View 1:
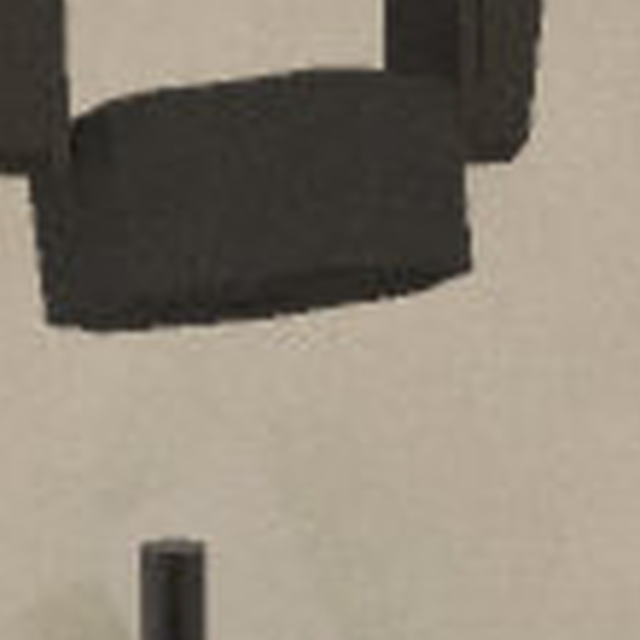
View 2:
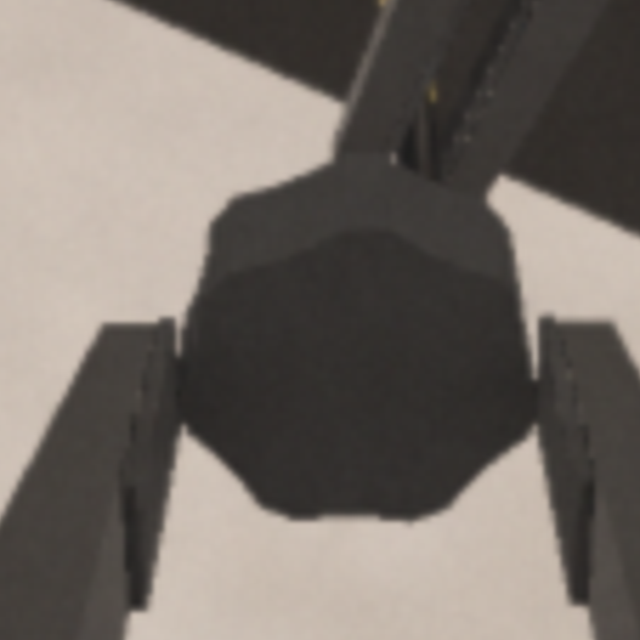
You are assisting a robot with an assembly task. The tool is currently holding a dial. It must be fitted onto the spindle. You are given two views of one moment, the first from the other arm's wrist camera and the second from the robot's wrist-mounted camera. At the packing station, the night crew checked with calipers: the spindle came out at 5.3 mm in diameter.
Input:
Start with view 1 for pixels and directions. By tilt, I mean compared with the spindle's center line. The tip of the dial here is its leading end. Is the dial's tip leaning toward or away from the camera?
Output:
It's leaning toward the camera.

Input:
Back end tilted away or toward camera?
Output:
away

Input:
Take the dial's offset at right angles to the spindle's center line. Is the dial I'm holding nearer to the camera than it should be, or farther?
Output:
It's farther than it should be.

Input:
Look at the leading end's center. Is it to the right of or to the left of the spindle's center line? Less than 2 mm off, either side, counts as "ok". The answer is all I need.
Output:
right

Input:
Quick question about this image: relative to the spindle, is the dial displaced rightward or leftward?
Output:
It's displaced rightward.
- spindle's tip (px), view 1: [173, 546]
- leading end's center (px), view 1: [258, 302]
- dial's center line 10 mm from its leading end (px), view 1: [244, 168]
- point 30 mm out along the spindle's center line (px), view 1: [173, 143]
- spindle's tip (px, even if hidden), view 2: [427, 241]
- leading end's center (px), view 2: [356, 303]
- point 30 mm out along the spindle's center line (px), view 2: [439, 346]
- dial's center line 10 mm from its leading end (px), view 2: [359, 364]
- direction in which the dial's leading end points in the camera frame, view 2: [-0.06, -0.54, 0.84]
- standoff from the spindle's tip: 18.3 mm
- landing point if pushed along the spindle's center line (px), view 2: [356, 243]
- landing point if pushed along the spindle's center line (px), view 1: [255, 537]
